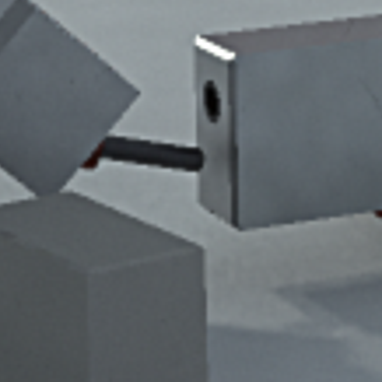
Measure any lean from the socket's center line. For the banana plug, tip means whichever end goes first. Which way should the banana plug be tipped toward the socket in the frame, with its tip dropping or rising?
rising
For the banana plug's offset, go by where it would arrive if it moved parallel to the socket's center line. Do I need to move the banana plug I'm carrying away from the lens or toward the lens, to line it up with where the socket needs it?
I need to move it toward the lens.
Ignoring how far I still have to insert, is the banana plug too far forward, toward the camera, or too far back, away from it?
It's too far back.
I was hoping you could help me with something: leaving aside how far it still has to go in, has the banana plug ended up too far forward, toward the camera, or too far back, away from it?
back
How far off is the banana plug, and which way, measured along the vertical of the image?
9.3 mm toward the bottom
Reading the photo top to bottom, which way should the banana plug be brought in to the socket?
Toward the top
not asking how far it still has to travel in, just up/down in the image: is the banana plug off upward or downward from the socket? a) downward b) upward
a
